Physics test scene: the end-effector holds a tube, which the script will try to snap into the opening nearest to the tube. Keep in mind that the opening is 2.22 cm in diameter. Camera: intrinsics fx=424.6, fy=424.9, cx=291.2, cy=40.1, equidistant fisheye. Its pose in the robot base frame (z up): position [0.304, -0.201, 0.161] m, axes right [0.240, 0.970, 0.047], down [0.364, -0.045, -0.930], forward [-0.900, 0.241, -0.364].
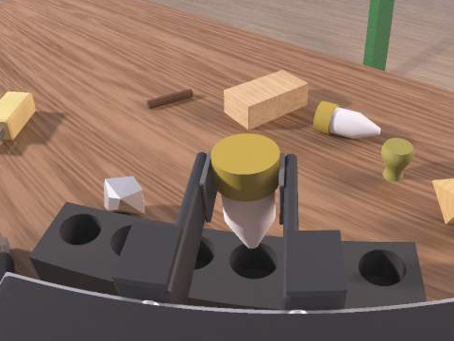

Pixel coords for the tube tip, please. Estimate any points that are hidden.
(252, 244)
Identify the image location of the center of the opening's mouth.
(253, 260)
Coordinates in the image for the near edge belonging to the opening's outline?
(254, 279)
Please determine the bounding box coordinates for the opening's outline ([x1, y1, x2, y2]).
[229, 242, 278, 279]
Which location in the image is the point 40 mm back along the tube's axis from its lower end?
(246, 168)
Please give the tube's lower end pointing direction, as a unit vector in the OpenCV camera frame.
[0.00, 0.93, 0.37]
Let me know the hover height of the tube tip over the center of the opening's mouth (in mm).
22 mm
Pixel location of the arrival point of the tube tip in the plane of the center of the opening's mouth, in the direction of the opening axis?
(252, 275)
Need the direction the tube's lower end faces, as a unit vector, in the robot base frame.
[0.01, 0.04, -1.00]
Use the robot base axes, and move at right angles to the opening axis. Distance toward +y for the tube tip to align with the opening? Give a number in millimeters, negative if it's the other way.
2
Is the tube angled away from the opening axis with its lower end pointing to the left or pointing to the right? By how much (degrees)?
right, 2.4°
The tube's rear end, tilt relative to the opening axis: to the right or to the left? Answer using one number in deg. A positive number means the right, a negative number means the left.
-2.4
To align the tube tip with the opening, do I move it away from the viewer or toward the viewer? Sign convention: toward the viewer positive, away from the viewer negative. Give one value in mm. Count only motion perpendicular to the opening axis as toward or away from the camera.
-9
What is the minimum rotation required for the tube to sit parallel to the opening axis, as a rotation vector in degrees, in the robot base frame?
[-2, 0, 0]
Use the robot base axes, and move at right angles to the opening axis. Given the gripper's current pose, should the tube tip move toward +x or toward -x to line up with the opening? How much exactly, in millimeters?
-x, 9 mm
